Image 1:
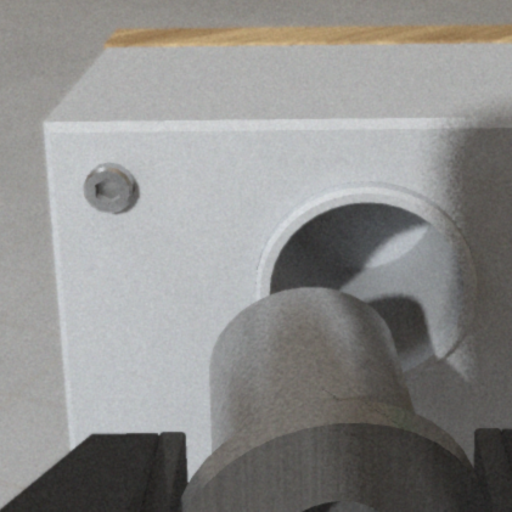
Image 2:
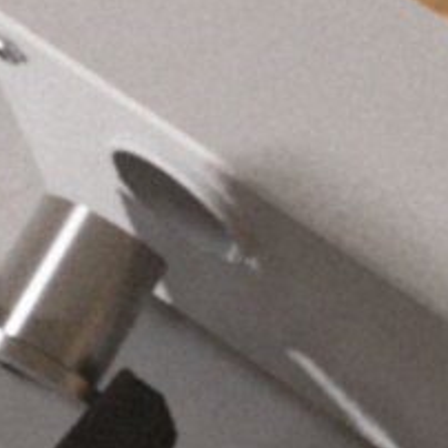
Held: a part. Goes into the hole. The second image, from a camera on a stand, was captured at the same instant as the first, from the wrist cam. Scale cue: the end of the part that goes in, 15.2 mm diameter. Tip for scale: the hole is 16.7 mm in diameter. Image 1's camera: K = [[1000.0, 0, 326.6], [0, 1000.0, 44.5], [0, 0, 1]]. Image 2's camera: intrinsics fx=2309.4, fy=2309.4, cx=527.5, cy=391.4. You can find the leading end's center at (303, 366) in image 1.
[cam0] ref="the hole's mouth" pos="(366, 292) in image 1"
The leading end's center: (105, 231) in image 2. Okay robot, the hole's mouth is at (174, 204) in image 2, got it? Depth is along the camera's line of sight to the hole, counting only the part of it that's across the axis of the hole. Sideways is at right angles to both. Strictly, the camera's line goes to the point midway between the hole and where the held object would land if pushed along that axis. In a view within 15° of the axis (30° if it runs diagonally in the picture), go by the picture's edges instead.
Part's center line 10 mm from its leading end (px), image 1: (318, 458)
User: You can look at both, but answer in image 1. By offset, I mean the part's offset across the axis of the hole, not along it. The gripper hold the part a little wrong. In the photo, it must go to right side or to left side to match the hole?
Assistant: Right side
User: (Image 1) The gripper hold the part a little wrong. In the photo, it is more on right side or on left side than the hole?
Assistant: Left side
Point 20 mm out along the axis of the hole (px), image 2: (52, 346)
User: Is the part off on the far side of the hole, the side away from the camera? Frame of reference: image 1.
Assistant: Yes
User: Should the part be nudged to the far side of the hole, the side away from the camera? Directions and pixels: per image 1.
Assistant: No
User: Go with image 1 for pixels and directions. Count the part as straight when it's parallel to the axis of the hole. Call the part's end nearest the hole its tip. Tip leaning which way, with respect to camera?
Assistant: Toward the camera.
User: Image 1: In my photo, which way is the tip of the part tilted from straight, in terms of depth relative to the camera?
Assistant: Toward the camera
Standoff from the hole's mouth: 5.7 mm
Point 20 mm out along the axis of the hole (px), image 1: (379, 438)
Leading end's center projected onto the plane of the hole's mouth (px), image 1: (304, 329)
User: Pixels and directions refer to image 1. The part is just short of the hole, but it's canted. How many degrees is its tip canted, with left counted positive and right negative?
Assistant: +7°
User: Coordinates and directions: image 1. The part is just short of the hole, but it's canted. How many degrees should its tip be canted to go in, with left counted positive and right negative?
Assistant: -7°
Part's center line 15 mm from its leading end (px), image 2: (34, 352)
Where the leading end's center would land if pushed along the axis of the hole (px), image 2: (139, 192)
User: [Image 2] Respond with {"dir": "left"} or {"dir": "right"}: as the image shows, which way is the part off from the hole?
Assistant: {"dir": "left"}
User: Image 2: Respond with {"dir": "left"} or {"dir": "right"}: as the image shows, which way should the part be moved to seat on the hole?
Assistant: {"dir": "right"}
